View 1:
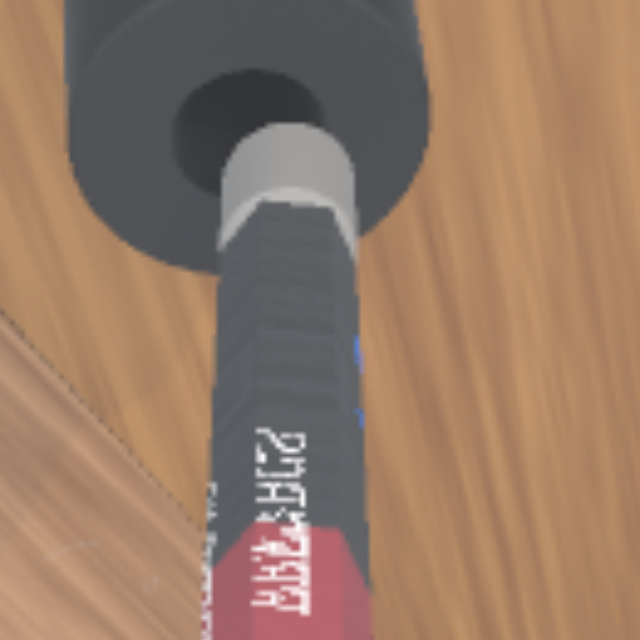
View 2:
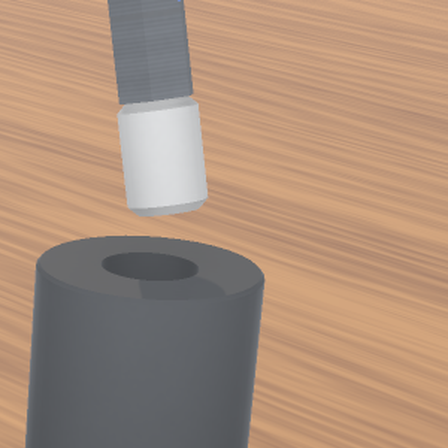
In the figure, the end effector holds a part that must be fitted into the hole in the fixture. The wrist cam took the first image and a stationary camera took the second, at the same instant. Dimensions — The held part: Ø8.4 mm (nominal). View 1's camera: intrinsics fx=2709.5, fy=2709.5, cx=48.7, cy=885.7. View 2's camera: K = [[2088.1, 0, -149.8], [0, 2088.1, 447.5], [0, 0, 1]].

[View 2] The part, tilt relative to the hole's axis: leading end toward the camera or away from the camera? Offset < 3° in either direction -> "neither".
toward
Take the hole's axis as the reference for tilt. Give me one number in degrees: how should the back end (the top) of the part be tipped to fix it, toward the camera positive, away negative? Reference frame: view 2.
+10°
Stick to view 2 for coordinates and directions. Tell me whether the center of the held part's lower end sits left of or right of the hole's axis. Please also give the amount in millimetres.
right, 1 mm
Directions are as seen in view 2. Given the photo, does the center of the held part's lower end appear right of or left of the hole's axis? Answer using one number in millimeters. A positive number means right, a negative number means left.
1
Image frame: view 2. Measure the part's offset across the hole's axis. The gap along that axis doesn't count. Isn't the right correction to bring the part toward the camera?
Yes
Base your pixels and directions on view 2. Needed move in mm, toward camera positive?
2 mm
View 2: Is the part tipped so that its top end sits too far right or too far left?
left
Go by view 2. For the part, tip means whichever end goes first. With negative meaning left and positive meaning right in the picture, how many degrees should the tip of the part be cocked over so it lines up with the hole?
-11°
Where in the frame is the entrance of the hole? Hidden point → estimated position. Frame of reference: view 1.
(248, 136)
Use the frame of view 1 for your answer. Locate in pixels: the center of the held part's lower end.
(288, 179)
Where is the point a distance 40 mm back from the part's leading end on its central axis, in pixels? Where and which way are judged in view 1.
(287, 494)
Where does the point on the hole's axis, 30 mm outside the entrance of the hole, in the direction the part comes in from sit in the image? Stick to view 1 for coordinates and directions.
(277, 451)
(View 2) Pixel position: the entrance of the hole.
(150, 266)
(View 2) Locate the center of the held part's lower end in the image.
(168, 211)
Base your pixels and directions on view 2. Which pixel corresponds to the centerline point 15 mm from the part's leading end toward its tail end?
(153, 68)
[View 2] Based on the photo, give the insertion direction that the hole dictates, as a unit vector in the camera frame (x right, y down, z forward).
[-0.02, 0.93, 0.37]
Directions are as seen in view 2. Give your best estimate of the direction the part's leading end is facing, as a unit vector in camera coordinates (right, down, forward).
[0.14, 0.97, 0.18]
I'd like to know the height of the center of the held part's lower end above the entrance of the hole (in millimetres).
6 mm
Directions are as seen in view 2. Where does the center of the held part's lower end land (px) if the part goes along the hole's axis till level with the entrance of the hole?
(164, 262)
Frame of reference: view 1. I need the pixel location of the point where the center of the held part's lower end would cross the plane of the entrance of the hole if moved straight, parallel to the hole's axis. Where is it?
(282, 125)
